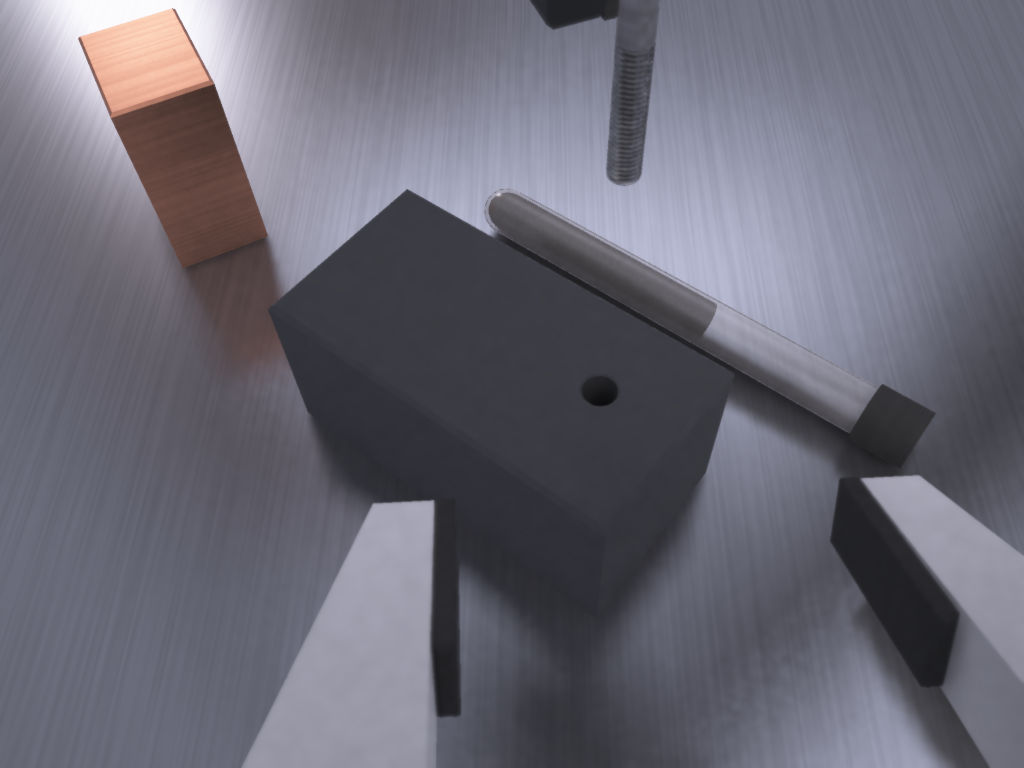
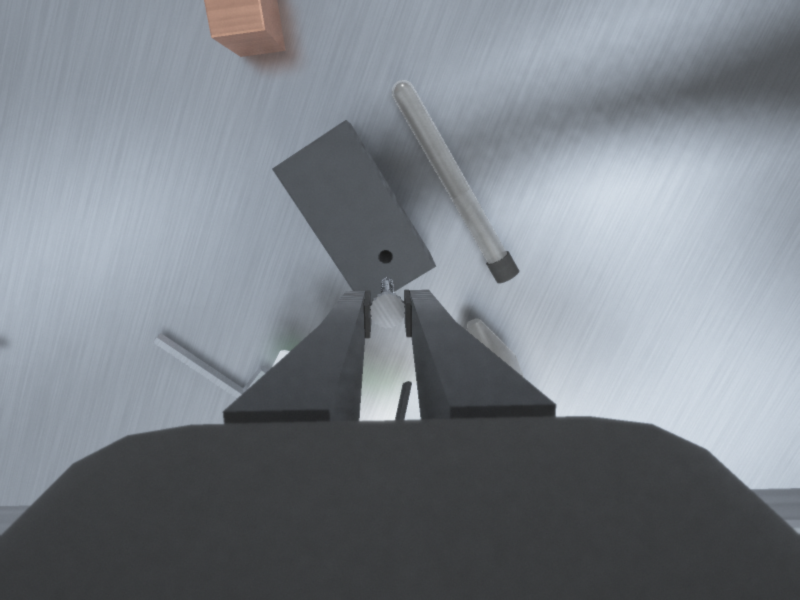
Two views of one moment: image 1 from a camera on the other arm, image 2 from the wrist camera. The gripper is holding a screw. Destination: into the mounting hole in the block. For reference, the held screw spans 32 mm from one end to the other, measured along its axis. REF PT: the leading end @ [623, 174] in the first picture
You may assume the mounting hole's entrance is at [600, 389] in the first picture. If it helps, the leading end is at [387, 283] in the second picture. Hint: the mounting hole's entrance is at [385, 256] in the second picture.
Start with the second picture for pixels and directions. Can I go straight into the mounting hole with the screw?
Yes. It's lined up and straight, so slide it straight in.
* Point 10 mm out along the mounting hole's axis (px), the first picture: [603, 350]
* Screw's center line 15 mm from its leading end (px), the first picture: [633, 60]
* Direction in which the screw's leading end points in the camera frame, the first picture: [0.03, 0.56, 0.83]
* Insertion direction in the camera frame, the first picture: [0.03, 0.56, 0.83]
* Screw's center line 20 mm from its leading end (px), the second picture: [387, 299]
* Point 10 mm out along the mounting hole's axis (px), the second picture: [385, 261]
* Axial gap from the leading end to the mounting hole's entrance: 43 mm
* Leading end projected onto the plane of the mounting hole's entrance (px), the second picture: [386, 257]
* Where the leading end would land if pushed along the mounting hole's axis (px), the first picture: [603, 390]

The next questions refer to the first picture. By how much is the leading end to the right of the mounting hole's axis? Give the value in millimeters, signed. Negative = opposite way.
1
